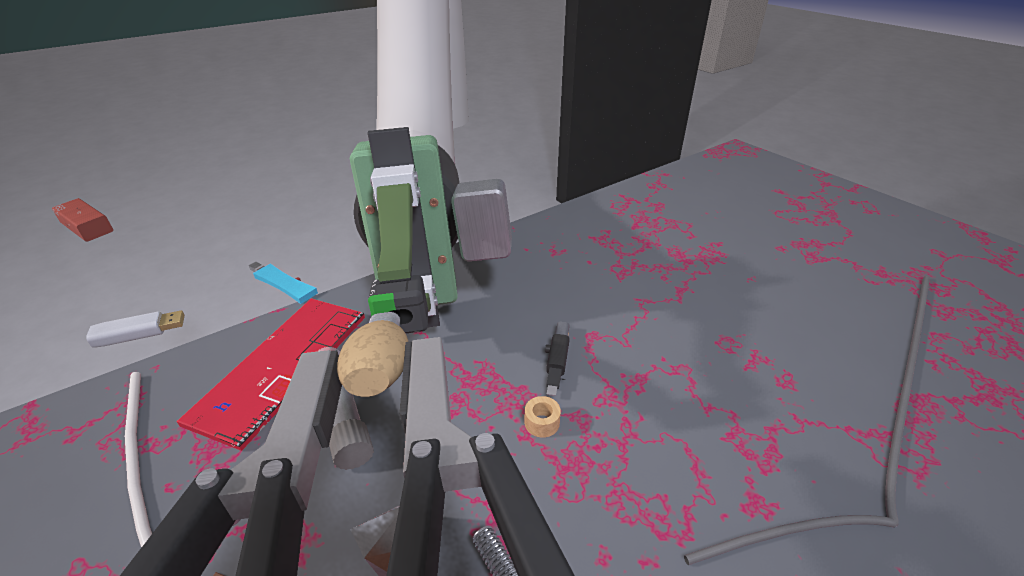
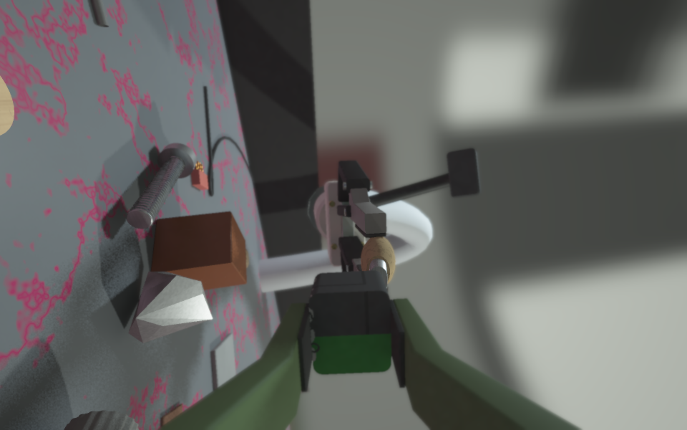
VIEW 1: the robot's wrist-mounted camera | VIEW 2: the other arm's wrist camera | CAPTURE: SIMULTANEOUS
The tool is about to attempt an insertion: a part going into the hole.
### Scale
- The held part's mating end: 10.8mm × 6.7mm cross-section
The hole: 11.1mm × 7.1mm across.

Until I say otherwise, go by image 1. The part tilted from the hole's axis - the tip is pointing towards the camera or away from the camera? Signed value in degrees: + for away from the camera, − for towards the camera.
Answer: 6
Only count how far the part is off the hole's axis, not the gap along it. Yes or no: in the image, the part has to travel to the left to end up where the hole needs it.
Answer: No
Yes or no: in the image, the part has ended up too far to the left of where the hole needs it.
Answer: Yes
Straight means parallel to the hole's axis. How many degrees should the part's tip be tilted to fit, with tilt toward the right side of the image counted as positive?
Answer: -3°
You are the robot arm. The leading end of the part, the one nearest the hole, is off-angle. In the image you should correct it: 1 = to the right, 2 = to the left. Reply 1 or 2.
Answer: 2
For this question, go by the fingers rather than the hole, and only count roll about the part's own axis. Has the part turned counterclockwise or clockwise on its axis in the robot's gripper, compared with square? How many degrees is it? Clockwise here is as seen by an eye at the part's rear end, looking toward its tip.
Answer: 0 degrees
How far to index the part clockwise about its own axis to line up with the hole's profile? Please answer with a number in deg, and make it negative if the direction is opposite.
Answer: 0
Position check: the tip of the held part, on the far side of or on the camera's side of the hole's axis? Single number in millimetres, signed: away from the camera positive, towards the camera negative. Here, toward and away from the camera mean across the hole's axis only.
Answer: -10.6
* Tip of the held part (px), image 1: (385, 320)
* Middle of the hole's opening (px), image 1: (399, 317)
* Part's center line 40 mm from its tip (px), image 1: (367, 378)
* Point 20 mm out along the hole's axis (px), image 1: (396, 344)
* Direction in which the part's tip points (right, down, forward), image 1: [-0.09, -0.36, 0.93]
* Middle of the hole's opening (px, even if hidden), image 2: (347, 303)
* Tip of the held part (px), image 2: (378, 279)
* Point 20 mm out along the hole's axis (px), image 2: (347, 278)
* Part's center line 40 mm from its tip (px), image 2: (377, 252)
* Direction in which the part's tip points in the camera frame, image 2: [-0.11, 0.14, -0.98]
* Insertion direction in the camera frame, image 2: [0.00, 0.16, -0.99]
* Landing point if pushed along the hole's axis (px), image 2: (386, 307)
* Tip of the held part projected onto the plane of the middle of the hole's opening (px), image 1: (389, 292)
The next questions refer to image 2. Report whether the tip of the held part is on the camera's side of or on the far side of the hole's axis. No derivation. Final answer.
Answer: Far side
